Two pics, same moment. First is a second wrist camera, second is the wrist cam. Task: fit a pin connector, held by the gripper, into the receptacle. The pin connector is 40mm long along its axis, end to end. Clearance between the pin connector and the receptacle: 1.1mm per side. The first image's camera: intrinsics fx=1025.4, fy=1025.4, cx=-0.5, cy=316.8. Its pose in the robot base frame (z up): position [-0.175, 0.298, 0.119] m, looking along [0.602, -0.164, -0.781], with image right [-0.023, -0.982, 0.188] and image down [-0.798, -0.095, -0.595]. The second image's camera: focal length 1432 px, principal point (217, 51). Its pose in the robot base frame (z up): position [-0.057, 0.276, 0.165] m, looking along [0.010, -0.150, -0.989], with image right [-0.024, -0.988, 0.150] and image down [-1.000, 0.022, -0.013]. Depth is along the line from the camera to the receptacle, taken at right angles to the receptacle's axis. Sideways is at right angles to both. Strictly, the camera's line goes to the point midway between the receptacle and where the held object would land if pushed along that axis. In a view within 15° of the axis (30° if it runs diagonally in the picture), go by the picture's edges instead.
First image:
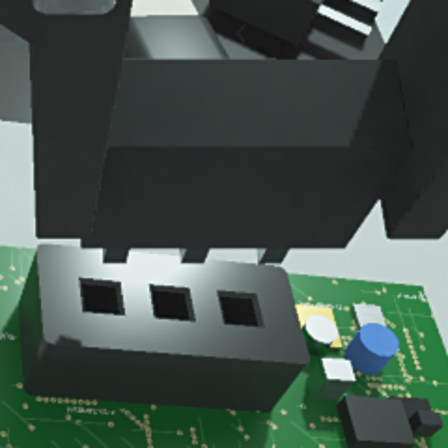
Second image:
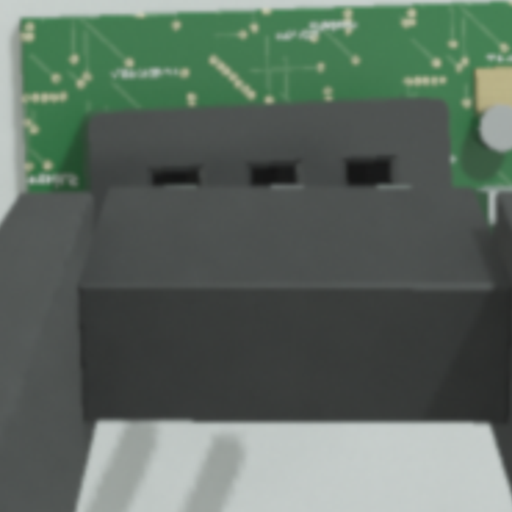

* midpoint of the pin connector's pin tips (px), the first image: (191, 254)

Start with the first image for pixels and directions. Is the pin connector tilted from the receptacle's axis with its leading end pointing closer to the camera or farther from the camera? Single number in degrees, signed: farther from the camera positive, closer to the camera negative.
17.4
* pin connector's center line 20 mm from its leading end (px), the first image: (216, 188)
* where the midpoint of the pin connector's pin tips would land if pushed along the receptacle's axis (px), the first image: (166, 302)

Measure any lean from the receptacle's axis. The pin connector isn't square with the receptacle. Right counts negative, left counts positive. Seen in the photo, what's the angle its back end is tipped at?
2.8°

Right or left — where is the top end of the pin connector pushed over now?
It is pushed over to the left.
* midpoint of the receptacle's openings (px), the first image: (172, 302)
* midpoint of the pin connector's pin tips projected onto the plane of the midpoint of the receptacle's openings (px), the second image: (267, 191)
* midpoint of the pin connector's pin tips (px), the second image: (287, 200)
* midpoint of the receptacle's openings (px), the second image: (275, 190)
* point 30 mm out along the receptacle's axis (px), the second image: (331, 215)
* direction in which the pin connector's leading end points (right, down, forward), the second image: [0.03, -0.23, 0.97]
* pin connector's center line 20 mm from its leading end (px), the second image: (290, 266)

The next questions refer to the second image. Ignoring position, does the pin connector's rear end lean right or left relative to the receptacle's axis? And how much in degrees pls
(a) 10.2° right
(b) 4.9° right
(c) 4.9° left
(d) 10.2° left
d

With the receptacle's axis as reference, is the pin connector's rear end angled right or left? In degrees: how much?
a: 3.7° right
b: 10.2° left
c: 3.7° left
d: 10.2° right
b
